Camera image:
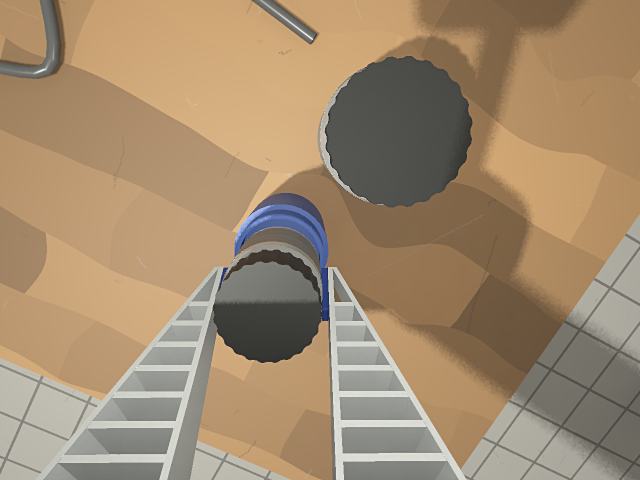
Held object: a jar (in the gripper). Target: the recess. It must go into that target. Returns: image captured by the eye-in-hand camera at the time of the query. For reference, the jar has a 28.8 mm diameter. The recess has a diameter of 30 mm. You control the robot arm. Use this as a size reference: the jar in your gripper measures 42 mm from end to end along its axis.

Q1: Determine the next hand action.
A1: It's lined up and straight, so slide it straight in.
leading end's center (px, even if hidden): (278, 265)
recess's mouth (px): (279, 258)
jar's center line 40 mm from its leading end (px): (268, 309)
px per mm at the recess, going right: 2.7
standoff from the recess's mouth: 7.0 mm
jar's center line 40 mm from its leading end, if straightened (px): (268, 309)
